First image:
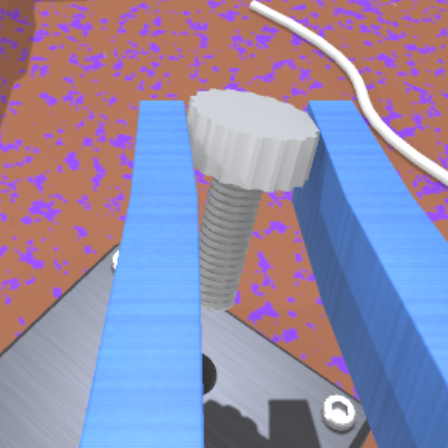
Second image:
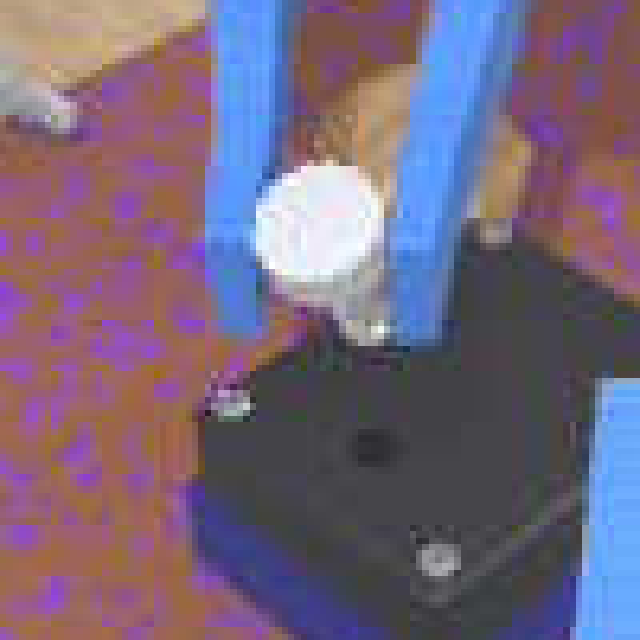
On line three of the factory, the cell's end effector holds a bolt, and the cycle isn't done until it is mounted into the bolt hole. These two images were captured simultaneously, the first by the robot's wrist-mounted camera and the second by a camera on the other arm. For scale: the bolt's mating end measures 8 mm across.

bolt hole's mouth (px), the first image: [192, 373]
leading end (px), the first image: [209, 297]
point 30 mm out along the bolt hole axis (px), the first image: [205, 273]
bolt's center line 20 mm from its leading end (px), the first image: [237, 184]
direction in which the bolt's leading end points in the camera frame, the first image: [-0.17, 0.93, 0.31]
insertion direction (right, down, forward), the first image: [0.00, 0.76, 0.65]
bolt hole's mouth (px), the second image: [377, 447]
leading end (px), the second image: [369, 322]
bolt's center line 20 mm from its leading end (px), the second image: [336, 260]
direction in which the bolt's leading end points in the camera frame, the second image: [0.16, 0.44, 0.88]
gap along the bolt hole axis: 25.7 mm
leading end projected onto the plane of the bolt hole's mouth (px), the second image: [373, 441]
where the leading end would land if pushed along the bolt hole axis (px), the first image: [197, 380]
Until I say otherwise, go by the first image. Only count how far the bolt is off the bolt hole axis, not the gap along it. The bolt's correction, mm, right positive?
-1.1 mm
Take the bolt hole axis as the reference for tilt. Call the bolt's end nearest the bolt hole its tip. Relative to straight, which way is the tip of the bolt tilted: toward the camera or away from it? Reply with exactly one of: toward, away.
toward
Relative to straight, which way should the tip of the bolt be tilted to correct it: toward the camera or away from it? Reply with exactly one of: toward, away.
away
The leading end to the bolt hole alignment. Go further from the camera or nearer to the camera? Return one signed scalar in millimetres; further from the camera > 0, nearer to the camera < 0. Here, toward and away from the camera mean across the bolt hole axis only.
+1.2
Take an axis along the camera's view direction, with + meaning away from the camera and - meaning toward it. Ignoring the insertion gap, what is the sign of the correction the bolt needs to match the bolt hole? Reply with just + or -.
+
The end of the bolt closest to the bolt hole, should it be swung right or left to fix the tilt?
It should be swung right.
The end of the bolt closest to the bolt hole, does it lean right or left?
It leans left.
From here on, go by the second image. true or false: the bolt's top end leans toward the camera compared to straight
true
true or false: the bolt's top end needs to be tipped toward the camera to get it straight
false
